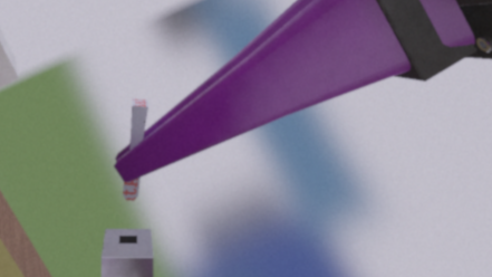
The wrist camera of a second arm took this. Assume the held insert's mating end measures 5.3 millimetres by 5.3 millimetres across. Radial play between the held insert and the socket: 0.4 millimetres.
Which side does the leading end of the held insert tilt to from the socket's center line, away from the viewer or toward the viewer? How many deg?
away, 6 degrees
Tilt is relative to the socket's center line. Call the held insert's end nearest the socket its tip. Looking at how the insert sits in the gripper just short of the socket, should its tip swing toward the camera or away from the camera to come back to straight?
Its tip should swing 6° toward the camera.
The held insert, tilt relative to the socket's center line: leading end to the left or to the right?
left
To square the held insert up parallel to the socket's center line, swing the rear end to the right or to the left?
left
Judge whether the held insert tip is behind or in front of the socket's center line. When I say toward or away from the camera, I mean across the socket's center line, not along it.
behind
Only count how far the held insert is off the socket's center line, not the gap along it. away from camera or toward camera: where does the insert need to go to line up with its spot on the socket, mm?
toward camera, 7.8 mm
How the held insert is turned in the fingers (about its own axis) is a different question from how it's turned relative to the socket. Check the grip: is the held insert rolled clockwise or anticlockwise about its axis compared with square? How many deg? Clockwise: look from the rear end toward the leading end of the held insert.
Can't tell exactly from this view: somewhere between 8 degrees clockwise and 26 degrees anticlockwise. A closer look or another angle would help.
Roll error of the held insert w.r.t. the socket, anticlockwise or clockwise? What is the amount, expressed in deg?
Hard to tell from this view: somewhere between 16 degrees clockwise and 19 degrees anticlockwise. I'd look again from closer, or from another side.
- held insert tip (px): (129, 198)
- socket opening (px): (128, 239)
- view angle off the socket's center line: 67 degrees
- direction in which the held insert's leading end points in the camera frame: [-0.10, 0.96, 0.25]
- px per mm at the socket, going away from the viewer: 1.2
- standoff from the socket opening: 11.3 mm
